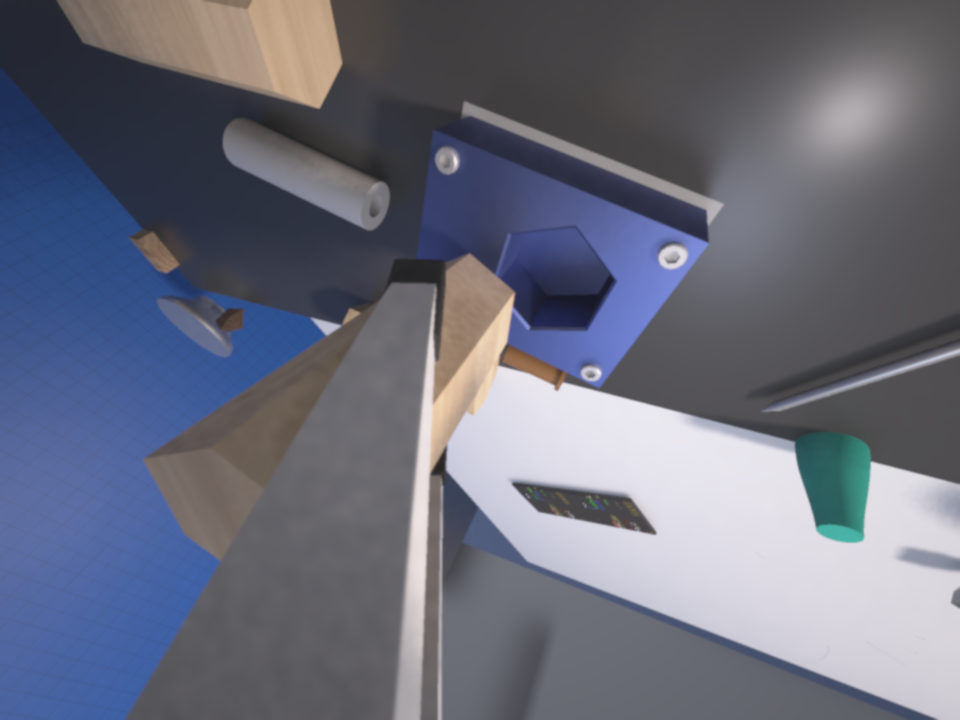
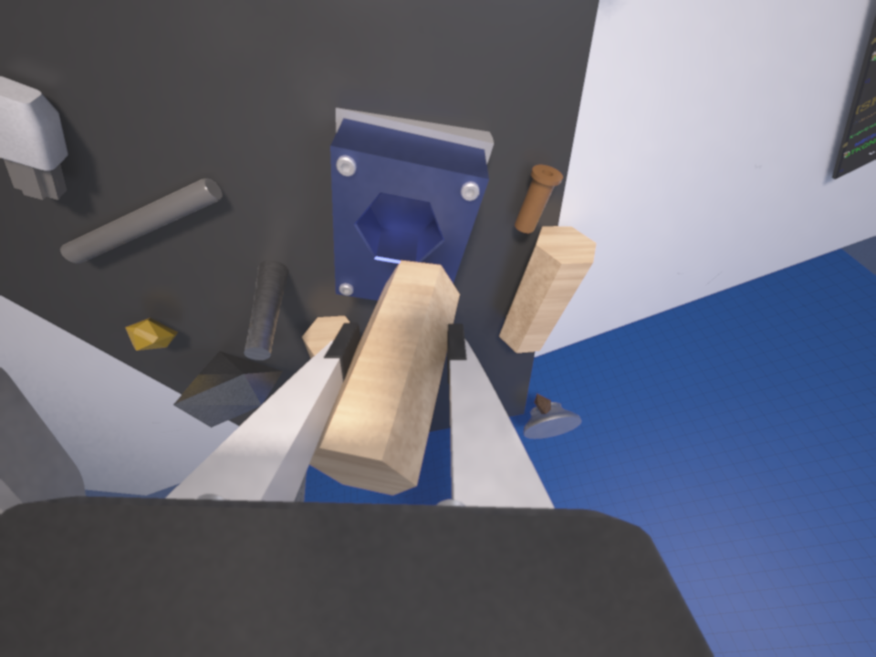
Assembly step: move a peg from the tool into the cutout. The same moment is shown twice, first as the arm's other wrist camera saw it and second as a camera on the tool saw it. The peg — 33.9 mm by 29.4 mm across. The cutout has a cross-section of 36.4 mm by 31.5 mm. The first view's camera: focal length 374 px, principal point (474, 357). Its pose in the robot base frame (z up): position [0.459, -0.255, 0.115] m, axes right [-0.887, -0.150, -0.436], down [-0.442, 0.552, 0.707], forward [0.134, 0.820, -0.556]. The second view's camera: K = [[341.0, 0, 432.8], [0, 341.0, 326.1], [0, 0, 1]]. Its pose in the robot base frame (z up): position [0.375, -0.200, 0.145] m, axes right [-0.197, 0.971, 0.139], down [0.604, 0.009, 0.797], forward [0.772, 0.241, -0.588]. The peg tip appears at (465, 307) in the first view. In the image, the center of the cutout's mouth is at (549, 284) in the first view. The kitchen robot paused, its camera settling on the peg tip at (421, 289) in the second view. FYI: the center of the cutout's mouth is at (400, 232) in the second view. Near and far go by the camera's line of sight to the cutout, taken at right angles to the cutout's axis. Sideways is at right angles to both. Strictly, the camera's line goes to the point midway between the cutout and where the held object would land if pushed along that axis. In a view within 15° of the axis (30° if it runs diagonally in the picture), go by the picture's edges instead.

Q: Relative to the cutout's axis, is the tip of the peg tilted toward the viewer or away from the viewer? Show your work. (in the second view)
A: If it were straight, the peg would be seen about 46° from end-on
It's seen about 44° from end-on
Its back end leans 46 - 44 = 2° toward the viewer, so its tip points away from the viewer
So: away
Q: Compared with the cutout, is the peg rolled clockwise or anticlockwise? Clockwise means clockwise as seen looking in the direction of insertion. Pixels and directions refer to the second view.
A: anticlockwise
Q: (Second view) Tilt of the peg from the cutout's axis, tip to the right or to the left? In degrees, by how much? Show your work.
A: Tip at (421, 289)
50 mm back along its center line: (390, 382)
If it were straight, that would be at (415, 389)
The difference has a component of 25.4 px to the left
At about 2.83 px/mm, that's 25.4 / 2.83 = 9.0 mm
Its back end leans asin(9.0 / 50) = 10° that way, so its tip points to the right
So: 10 degrees right
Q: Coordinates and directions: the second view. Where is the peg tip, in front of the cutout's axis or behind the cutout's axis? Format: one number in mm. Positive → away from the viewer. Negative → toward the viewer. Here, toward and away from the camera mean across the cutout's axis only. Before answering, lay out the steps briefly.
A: The second view: tip at (421, 289), cutout at (400, 232)
The first view: tip at (465, 307), cutout at (549, 284)
Let g be the gap along the axis, d the offset away from the second view's camera, and s the offset to the right in the second view
s ≈ 11.8 mm
In the second view it looks 22.6 mm out along the axis: 0.6 g + 0.8 d - 0.05 s = 22.6
In the first view it looks -19.0 mm across the axis (right is positive): -0.99 d + 0.15 s = -19.0
Solving: g = 10.7 mm, d = 21.0 mm
So: 21.0
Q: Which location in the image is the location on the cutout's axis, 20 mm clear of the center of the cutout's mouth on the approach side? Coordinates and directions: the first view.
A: (528, 320)
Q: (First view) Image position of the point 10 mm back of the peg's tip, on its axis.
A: (452, 320)
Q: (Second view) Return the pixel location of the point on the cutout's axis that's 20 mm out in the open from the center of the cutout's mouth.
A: (395, 265)
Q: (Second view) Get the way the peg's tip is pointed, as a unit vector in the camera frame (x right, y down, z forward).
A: [0.20, -0.73, 0.65]
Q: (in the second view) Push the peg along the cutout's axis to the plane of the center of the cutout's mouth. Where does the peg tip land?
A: (423, 273)
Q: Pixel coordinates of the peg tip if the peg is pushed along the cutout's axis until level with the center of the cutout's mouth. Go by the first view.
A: (478, 291)
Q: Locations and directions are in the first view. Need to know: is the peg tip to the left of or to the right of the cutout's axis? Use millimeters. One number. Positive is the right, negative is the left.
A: -16.8
